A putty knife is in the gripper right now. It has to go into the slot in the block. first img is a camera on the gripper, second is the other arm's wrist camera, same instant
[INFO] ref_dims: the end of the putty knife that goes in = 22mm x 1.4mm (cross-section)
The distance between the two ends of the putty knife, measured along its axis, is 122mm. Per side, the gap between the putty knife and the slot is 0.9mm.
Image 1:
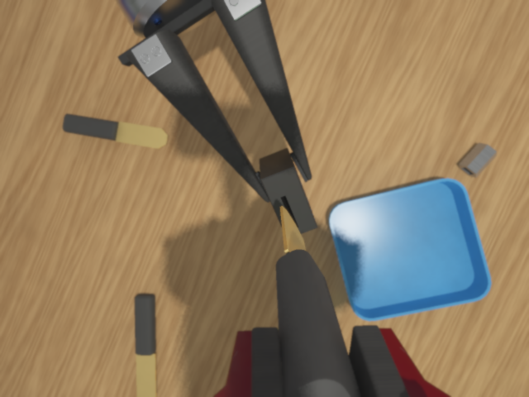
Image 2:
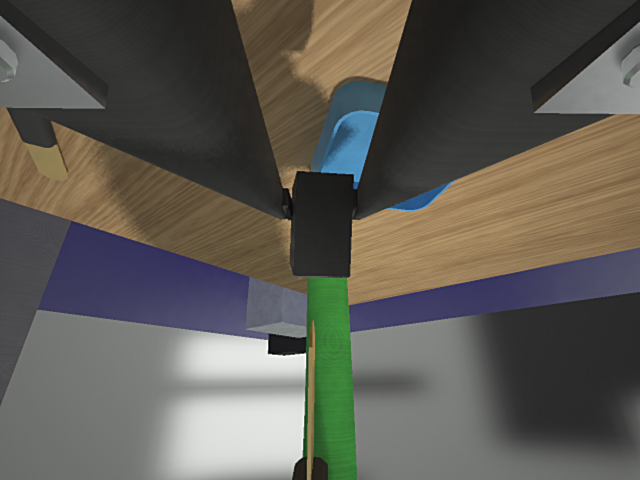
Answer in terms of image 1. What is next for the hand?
Tilt the putty knife's back end 8° away from the viewer, pivoting on its tip. Roll it 9° clockwise, as seen from its back end. Shift the putty knife 8.4 mm away from the viewer. Then guide it straight in.
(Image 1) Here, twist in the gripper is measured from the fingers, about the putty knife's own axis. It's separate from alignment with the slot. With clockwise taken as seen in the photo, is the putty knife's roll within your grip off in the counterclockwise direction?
Yes
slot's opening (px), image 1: [289, 212]
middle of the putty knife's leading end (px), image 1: [290, 217]
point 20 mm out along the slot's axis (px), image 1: [293, 229]
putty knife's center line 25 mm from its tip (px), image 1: [294, 236]
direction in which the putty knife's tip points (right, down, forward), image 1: [0.01, -0.30, 0.95]
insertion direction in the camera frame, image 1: [-0.04, -0.42, 0.90]
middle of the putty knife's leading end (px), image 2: [312, 322]
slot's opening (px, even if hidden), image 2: [309, 269]
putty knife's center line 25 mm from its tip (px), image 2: [311, 383]
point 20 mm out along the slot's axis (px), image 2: [307, 312]
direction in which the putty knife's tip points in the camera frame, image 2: [0.01, -0.99, 0.11]
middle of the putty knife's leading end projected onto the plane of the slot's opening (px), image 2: [314, 271]
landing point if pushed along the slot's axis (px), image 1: [287, 200]
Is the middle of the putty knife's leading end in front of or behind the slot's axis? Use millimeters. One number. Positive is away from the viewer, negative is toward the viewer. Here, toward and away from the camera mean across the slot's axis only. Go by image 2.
-8.1
